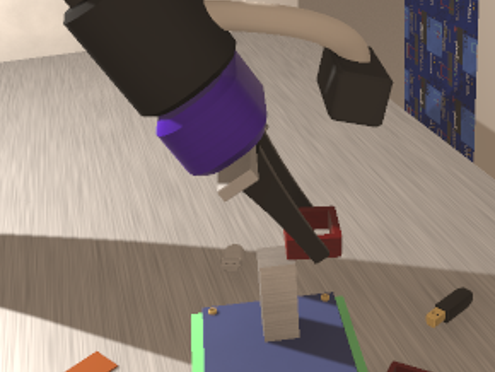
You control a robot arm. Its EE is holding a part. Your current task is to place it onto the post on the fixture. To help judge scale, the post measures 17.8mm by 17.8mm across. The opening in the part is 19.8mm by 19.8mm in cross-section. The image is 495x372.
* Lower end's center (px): x=311, y=242
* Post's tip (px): x=275, y=255
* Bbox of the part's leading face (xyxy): [282, 224, 342, 260]
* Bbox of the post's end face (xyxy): [256, 244, 295, 267]
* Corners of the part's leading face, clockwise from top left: x=282, y=227, x=334, y=224, x=342, y=257, x=286, y=260
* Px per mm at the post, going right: 2.0
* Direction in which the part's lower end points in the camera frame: [0.01, 0.92, 0.40]
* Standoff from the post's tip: 5.6 mm
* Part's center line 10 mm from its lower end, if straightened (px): x=310, y=224
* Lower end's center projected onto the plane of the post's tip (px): x=312, y=251
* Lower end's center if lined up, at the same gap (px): x=275, y=246

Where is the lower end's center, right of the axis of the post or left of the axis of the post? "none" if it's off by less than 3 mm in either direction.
Right

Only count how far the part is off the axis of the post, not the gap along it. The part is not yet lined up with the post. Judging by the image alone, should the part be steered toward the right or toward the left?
Toward the left

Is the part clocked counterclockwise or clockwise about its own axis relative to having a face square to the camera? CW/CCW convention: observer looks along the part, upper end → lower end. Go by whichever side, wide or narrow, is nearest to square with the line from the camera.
Counterclockwise

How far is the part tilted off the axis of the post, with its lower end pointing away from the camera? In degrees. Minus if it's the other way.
5

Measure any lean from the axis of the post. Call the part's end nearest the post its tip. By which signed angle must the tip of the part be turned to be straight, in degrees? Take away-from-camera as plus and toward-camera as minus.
-5°

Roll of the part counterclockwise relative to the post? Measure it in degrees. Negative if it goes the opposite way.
-3
